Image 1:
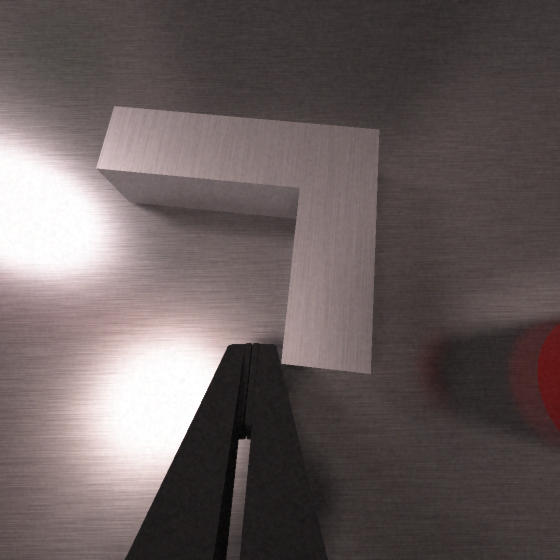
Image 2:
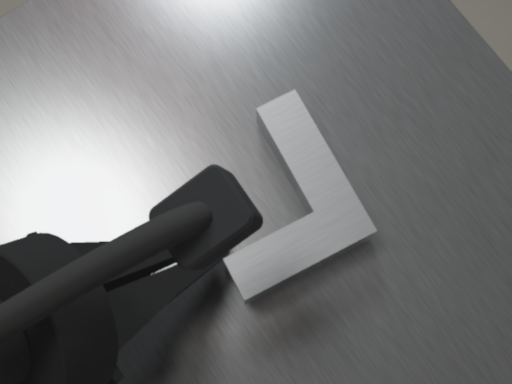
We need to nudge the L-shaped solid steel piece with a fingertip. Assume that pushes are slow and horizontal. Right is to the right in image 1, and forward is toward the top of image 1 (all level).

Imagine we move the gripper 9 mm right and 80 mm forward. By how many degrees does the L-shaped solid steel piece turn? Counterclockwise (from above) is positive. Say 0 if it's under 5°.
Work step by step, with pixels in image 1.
The push goes from (253, 350) to (279, 151).
In image 1, it goes mostly up.
The center of mass is at (273, 208). Projected to the push's height, it's at (272, 204).
The push's line passes through the center of mass.
Pushing up, through the center of mass, slides it with almost no turn.
Answer: 0
